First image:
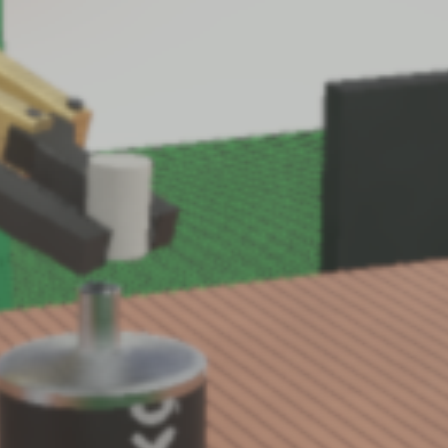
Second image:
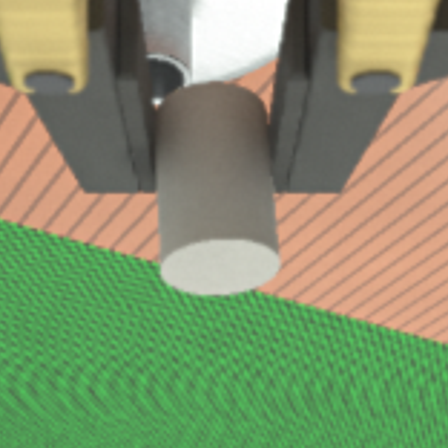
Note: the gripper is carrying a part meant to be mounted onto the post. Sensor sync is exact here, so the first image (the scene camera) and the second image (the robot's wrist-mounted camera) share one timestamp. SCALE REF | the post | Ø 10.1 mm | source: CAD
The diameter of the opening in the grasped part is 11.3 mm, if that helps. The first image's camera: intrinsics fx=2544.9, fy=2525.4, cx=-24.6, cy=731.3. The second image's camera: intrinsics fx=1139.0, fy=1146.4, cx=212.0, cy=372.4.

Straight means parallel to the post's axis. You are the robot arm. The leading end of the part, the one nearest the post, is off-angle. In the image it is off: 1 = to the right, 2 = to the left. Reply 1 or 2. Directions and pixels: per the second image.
2
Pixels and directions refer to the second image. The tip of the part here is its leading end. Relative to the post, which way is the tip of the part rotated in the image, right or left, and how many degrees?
Left, 3 degrees
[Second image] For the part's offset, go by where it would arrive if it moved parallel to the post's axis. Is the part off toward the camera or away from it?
toward
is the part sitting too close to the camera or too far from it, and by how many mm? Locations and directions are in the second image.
too close to the camera, 1.4 mm
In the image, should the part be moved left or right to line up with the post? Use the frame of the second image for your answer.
Left
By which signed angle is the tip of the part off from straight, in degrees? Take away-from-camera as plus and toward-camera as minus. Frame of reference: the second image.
-3°
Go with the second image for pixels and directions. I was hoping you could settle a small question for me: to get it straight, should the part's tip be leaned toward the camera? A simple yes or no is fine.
No
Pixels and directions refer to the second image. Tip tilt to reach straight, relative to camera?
3° away from the camera.
